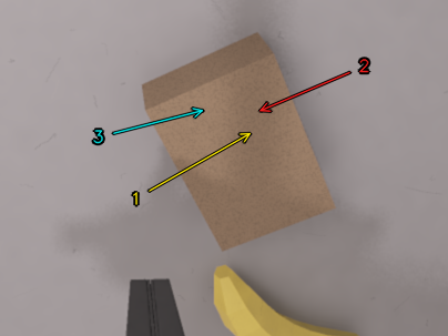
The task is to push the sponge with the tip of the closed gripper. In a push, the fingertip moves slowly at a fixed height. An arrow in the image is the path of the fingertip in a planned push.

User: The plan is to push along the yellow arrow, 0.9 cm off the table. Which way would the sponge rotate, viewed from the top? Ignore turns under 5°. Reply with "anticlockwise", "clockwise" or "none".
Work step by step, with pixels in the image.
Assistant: The push goes from [149, 190] to [249, 133].
In the image, it goes mostly right.
The center of mass is at [239, 146]. Projected to the push's height, it's at [237, 141].
The push's line passes through the center of mass.
Pushing right, through the center of mass, slides it with almost no turn.
Answer: none
